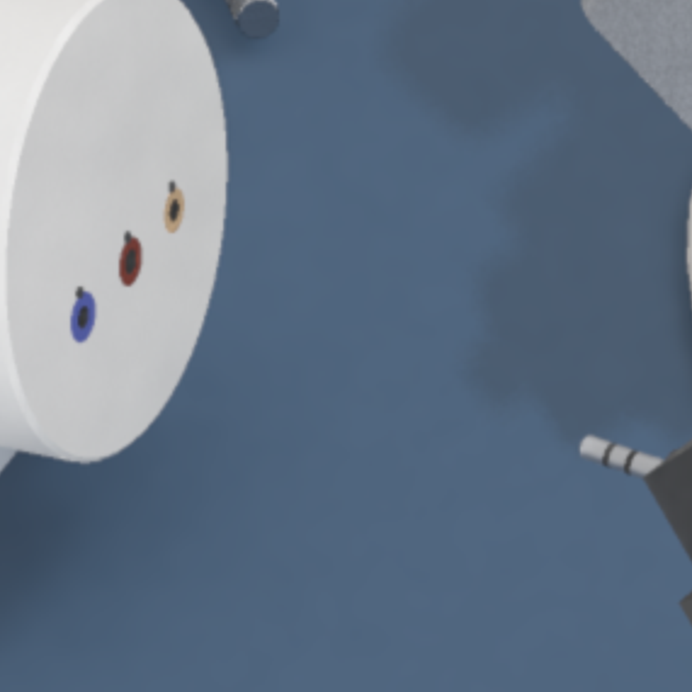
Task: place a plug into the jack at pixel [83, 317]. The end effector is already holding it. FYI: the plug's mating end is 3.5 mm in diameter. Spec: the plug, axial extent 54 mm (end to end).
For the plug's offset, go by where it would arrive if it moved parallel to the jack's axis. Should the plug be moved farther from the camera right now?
Yes
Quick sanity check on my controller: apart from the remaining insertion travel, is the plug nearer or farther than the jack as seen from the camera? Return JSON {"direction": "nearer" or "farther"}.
{"direction": "nearer"}
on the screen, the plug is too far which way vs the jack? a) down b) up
a
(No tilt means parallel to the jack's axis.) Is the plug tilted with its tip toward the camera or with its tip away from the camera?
It's tilted 16° with its tip away from the camera.
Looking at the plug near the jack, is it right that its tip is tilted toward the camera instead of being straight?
No
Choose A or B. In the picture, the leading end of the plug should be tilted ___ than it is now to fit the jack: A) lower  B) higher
A
